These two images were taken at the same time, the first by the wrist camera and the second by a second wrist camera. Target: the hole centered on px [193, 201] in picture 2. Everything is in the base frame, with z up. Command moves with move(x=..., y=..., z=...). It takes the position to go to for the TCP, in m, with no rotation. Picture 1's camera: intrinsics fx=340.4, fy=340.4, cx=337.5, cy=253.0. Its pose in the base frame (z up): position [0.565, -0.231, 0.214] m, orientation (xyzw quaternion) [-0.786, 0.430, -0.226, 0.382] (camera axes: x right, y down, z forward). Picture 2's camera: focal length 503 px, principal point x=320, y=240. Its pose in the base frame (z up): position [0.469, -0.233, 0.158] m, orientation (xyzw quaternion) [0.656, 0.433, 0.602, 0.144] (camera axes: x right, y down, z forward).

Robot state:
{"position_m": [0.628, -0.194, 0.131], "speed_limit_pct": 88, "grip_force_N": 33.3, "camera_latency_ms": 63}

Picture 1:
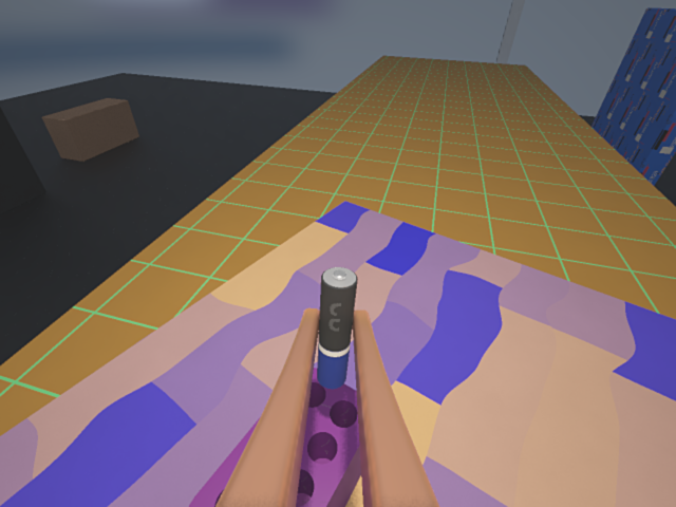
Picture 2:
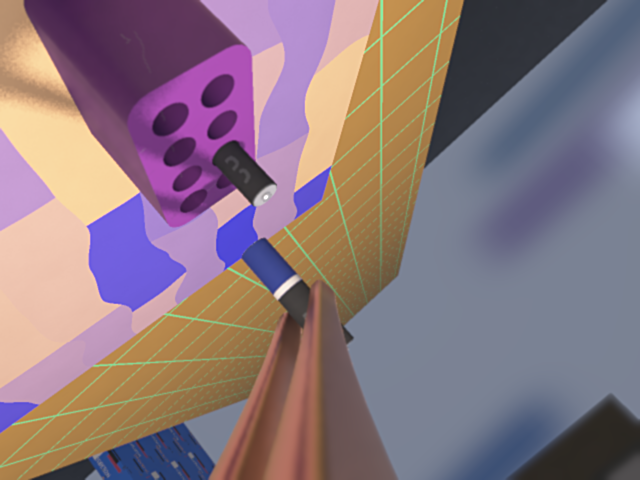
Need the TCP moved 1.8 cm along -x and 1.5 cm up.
move(x=0.610, y=-0.194, z=0.146)
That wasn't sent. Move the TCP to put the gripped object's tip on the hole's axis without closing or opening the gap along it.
move(x=0.632, y=-0.198, z=0.131)
